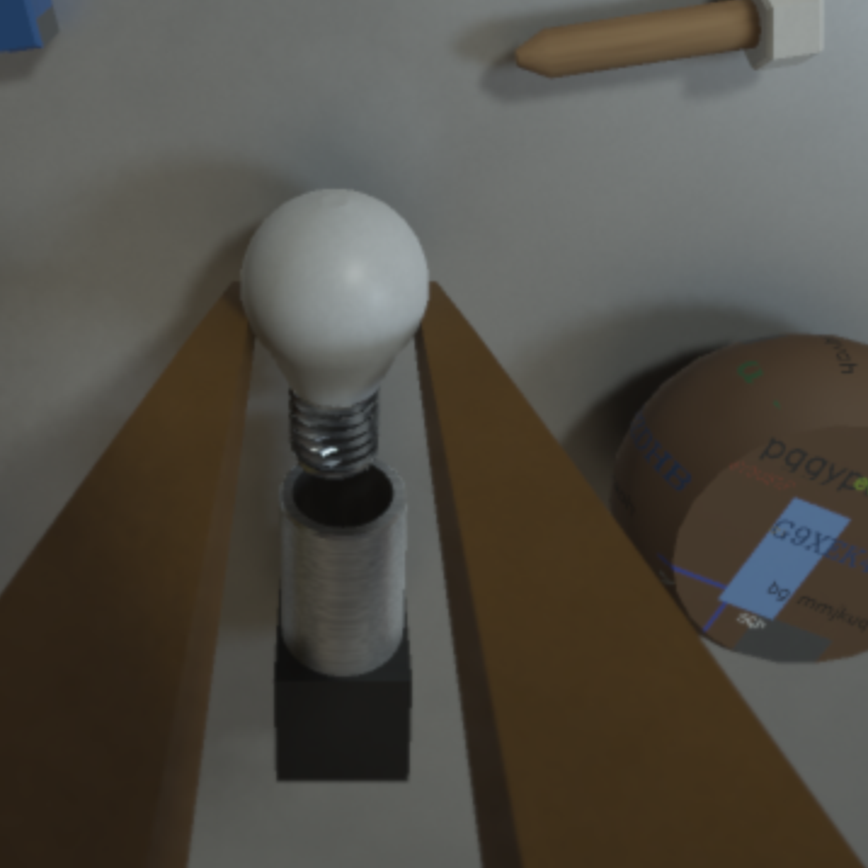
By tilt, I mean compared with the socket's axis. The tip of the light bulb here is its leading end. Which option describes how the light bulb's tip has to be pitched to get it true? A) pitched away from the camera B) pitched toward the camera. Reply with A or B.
B

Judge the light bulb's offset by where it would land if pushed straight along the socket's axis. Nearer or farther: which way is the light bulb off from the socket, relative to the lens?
Farther

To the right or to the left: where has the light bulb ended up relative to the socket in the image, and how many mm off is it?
To the left, 1 mm
